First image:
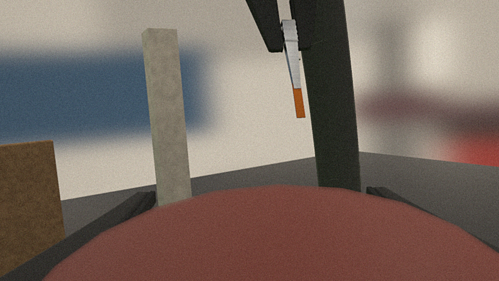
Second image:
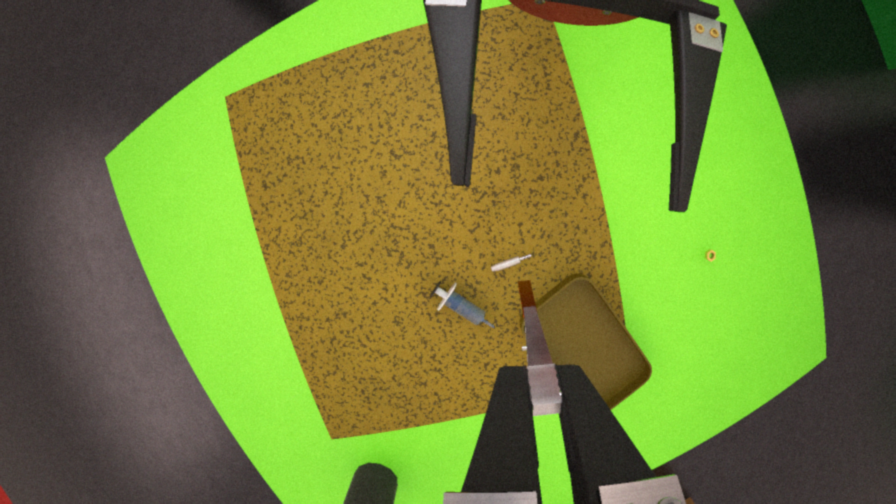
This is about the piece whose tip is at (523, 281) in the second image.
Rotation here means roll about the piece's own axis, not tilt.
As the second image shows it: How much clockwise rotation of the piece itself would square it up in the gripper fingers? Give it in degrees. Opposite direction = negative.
6
